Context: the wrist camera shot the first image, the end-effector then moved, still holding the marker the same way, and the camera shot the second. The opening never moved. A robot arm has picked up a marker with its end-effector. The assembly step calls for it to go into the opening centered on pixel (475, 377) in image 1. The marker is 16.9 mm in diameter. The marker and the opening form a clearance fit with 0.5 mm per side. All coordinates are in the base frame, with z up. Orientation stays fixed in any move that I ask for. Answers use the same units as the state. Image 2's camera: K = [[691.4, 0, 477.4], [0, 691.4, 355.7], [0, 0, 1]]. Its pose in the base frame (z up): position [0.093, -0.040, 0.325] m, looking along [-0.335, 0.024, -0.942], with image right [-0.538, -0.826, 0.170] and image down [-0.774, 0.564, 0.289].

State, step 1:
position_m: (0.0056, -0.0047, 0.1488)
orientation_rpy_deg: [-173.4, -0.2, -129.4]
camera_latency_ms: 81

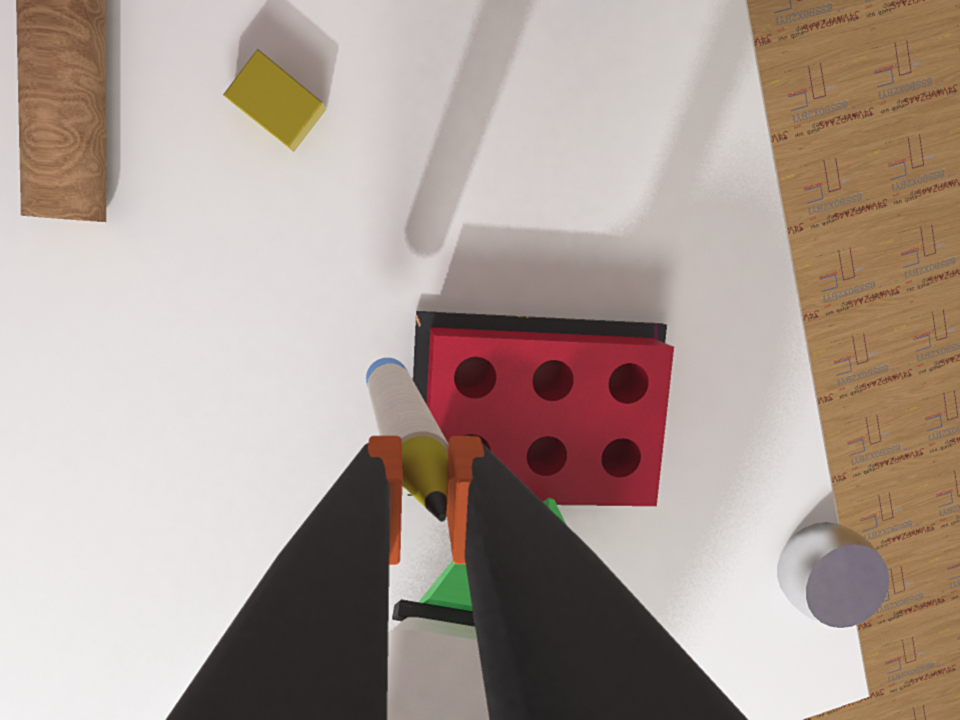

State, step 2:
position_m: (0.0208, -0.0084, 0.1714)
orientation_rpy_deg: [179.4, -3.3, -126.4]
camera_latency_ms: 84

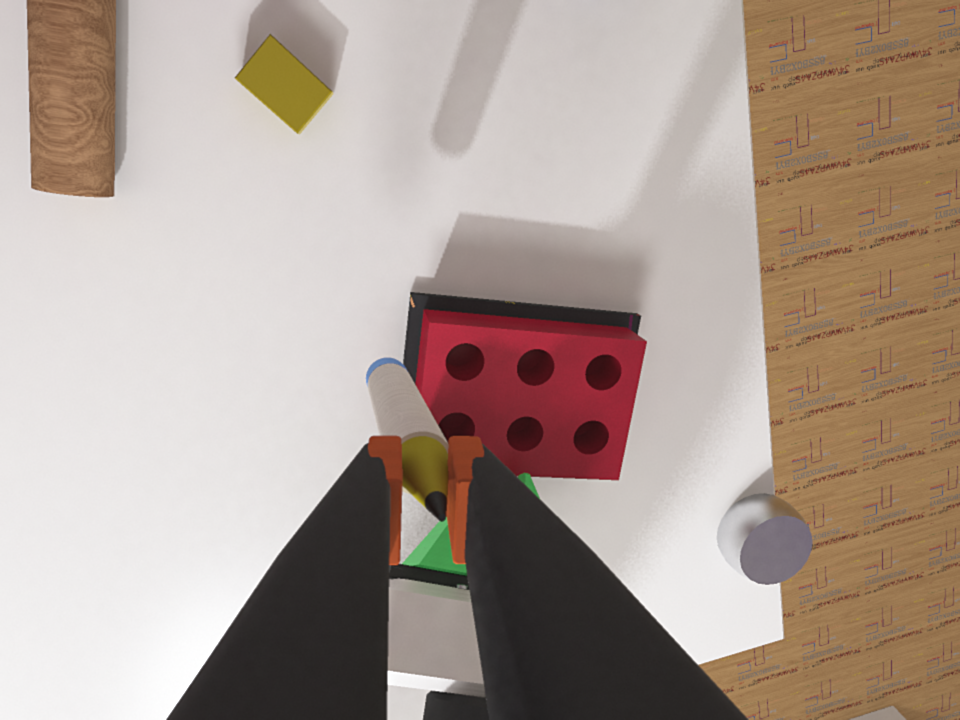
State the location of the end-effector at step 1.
(0.0056, -0.0047, 0.1488)
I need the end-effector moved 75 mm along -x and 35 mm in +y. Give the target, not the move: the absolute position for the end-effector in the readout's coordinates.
(-0.0542, 0.0266, 0.1714)
